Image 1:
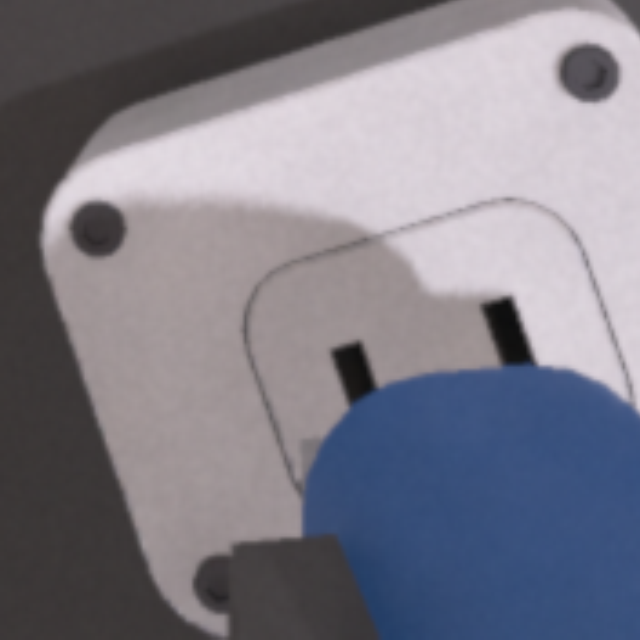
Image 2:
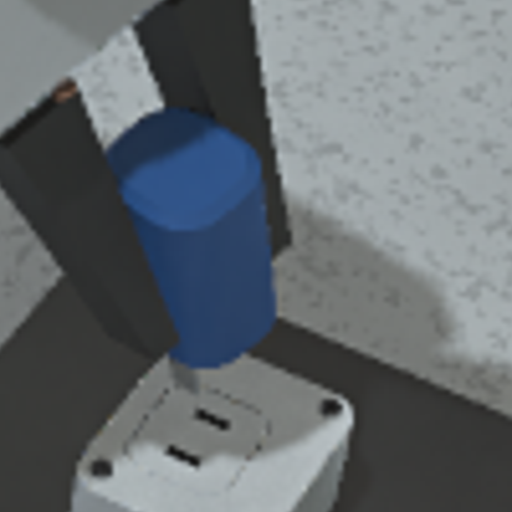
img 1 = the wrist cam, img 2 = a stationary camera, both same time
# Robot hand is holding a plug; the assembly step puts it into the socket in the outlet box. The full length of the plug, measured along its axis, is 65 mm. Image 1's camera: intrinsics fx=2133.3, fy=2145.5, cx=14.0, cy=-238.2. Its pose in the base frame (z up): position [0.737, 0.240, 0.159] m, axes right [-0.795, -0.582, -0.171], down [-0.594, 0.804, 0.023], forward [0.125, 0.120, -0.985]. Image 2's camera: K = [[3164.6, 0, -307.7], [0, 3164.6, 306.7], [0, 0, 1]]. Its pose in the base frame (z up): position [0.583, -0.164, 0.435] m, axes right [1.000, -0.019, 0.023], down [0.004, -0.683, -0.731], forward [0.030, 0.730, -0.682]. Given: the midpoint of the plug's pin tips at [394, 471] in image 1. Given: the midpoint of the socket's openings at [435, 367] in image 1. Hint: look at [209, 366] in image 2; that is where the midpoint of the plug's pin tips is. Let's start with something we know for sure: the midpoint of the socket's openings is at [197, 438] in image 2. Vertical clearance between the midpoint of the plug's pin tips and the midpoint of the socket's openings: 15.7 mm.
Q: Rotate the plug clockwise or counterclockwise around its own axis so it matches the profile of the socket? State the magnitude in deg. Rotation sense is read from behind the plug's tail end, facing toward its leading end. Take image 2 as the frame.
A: Counterclockwise, 17 degrees
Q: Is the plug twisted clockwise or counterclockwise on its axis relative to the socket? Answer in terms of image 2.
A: Clockwise
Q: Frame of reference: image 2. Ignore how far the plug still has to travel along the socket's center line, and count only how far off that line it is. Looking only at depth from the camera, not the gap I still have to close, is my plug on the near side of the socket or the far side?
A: It's on the far side.
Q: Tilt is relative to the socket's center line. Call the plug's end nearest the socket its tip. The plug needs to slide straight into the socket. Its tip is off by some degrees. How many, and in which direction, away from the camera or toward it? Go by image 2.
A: 13 degrees, away from the camera.
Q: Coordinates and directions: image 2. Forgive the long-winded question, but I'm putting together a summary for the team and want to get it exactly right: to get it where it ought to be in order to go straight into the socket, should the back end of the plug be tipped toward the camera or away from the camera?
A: Away
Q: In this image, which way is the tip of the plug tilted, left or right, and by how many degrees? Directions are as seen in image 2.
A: Right, 11 degrees
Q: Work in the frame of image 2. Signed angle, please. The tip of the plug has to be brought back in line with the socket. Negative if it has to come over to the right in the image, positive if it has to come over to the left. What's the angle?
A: 11°
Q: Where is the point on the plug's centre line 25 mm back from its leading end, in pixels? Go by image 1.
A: [514, 617]
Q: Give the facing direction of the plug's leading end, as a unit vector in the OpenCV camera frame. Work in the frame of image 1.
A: [-0.12, -0.03, 0.99]
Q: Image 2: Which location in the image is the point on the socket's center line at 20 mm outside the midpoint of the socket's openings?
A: [211, 366]
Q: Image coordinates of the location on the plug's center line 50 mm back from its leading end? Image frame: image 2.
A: [185, 212]
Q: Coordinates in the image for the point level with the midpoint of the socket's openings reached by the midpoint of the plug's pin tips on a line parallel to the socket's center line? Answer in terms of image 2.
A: [198, 422]
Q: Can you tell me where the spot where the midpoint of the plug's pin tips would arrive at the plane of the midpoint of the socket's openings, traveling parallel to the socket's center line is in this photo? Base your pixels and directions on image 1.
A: [393, 403]
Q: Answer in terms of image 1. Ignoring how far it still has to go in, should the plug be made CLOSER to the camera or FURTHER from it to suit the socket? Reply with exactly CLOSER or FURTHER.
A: CLOSER
